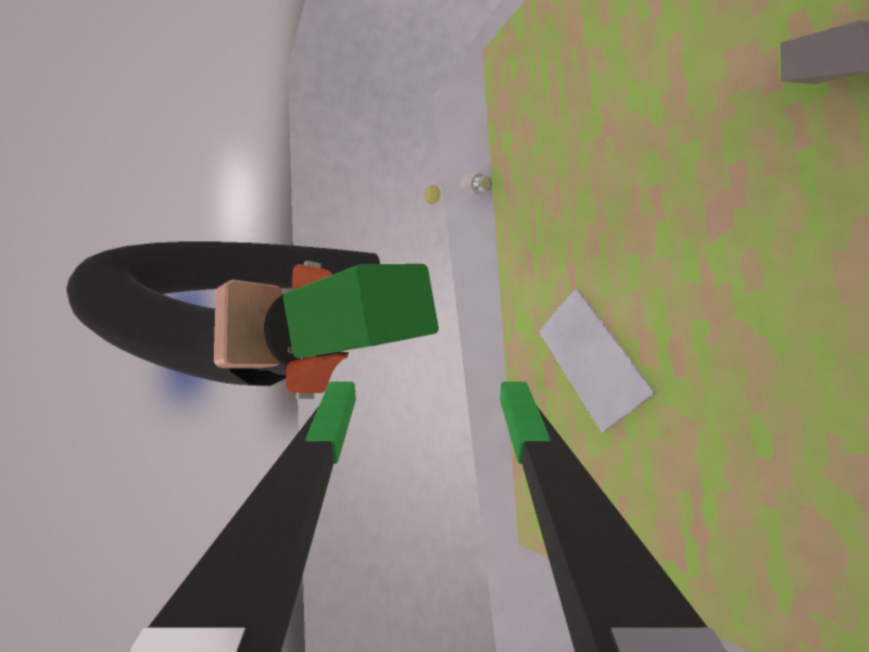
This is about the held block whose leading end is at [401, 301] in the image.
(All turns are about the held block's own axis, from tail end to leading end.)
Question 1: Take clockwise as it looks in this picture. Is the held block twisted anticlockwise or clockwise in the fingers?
Anticlockwise

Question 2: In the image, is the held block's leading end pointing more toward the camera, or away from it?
Toward
